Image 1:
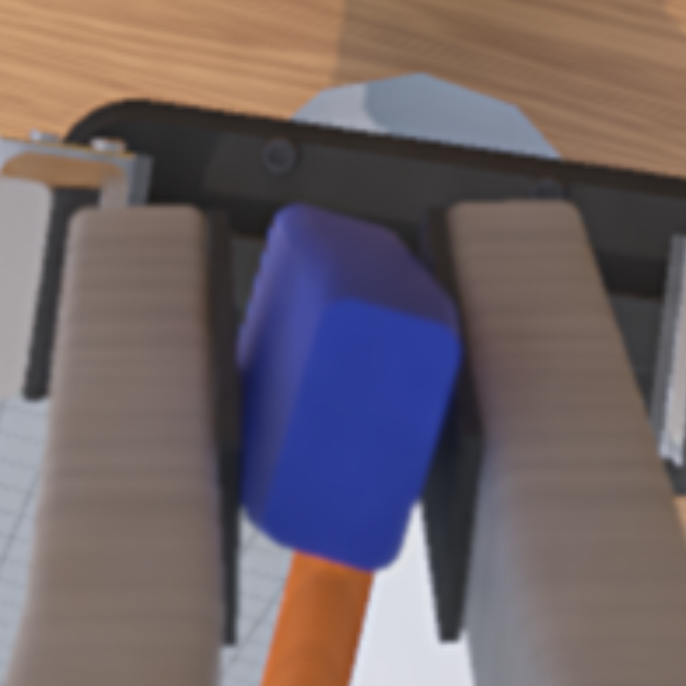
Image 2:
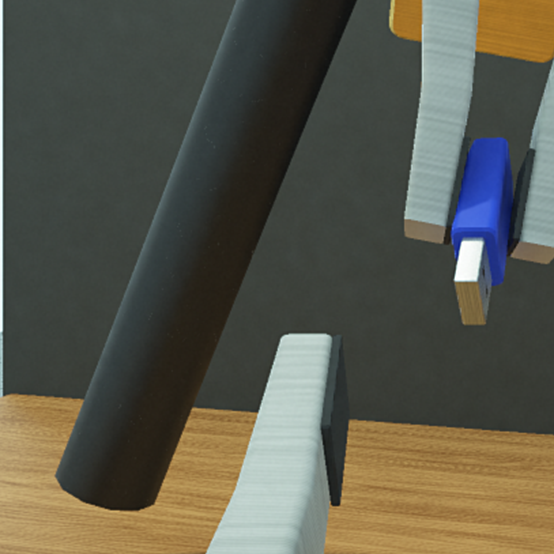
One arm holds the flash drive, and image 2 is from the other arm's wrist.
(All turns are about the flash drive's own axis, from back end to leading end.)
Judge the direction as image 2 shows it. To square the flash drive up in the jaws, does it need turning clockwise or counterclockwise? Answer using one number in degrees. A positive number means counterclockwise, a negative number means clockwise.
-17
